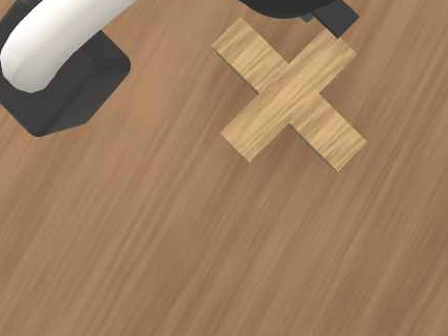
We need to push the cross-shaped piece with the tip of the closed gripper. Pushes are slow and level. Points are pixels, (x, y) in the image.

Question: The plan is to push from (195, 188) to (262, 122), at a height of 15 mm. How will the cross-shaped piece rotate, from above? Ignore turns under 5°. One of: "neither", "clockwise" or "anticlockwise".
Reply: neither
